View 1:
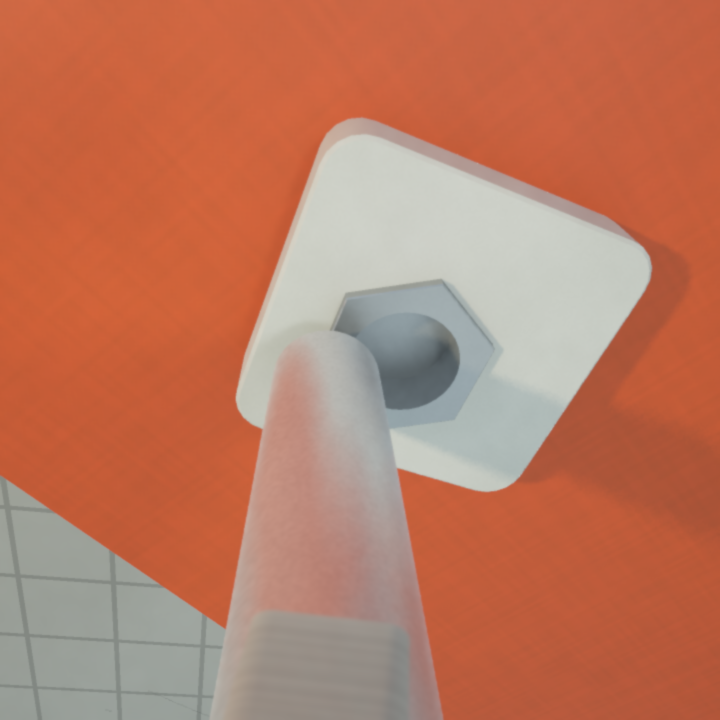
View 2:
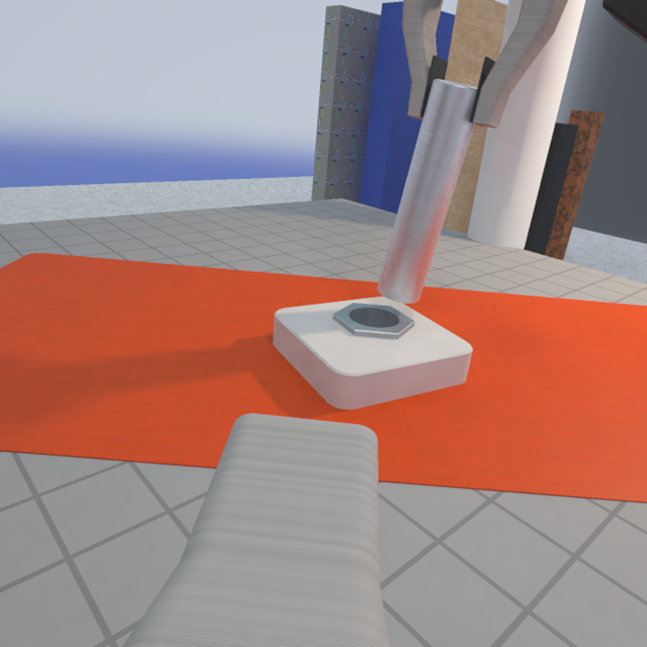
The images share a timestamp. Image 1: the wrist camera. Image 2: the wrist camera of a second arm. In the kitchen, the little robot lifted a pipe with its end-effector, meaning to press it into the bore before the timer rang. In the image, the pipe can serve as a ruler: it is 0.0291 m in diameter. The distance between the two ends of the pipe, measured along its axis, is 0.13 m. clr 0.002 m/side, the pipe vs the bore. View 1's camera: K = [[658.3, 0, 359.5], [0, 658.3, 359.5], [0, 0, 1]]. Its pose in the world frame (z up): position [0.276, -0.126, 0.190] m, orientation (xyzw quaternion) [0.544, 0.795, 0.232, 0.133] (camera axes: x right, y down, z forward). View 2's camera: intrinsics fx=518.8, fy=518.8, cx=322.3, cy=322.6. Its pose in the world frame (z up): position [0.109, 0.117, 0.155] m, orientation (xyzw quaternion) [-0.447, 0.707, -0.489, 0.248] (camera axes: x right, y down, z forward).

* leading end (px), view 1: [326, 380]
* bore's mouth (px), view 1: [403, 363]
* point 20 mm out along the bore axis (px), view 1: [410, 402]
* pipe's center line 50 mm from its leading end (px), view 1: [326, 482]
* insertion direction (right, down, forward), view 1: [-0.04, -0.51, 0.86]
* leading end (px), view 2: [398, 292]
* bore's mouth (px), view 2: [374, 317]
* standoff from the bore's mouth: 12.5 mm
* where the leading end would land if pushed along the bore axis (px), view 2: [395, 310]
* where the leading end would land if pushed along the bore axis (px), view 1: [326, 357]

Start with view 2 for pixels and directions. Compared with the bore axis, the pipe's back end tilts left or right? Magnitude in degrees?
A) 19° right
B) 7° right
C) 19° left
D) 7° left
B

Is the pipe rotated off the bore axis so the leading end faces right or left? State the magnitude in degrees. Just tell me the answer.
left, 7°

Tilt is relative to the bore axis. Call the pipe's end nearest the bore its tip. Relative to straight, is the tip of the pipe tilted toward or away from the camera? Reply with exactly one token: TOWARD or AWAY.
AWAY

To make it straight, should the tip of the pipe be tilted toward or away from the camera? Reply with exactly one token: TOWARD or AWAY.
TOWARD

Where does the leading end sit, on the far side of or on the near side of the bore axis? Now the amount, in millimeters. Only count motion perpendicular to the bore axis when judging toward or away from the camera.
far side, 18.1 mm

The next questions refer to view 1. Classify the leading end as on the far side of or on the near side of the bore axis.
near side

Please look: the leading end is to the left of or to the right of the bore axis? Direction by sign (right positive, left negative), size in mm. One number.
-22.2
